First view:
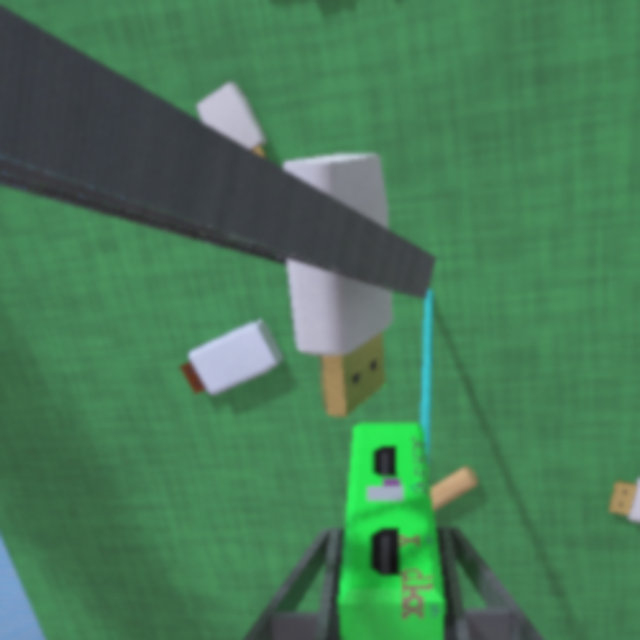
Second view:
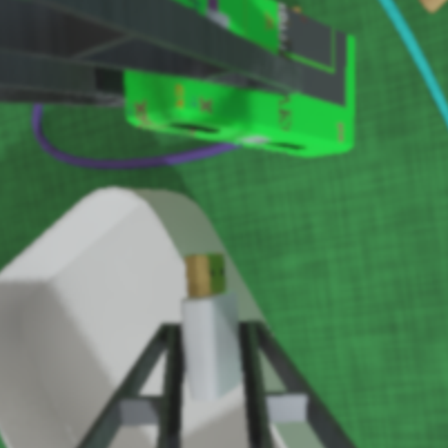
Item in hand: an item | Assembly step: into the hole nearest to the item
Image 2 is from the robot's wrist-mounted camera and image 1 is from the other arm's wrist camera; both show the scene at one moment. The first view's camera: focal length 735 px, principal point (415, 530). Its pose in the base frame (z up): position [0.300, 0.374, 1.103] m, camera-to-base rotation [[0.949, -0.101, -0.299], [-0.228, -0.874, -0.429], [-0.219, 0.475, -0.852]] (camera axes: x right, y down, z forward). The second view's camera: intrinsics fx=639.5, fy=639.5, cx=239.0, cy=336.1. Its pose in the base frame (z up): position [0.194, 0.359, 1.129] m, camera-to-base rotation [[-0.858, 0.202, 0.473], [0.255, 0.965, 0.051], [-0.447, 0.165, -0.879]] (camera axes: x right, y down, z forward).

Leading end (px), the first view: (352, 399)
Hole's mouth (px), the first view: (385, 550)
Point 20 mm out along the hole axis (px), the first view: (382, 439)
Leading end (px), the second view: (206, 253)
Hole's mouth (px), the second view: (196, 128)
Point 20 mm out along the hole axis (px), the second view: (198, 221)
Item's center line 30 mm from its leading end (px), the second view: (216, 388)
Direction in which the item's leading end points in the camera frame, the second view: [-0.07, -0.99, -0.13]
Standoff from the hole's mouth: 27 mm
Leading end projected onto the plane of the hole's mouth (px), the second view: (203, 124)
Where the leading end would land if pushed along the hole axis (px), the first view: (359, 557)
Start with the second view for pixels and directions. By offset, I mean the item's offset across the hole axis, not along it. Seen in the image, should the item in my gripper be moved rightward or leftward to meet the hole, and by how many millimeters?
Leftward, 2 mm
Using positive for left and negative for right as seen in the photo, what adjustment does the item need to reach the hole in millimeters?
+2 mm
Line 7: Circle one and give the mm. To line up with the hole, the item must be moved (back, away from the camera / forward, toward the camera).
Back, away from the camera, 4 mm
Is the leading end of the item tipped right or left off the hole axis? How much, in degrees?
Left, 3°
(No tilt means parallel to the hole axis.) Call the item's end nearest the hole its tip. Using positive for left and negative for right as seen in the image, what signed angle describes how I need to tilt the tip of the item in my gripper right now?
-3°
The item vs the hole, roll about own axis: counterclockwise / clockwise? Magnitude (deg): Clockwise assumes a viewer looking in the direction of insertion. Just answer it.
Clockwise, 22°
